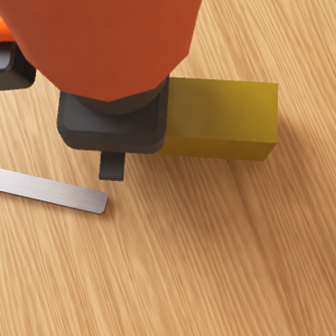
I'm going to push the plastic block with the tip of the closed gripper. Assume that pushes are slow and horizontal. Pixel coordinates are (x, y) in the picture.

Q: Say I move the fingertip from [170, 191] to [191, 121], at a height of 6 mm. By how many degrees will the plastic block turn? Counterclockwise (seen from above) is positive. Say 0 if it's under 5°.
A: -40
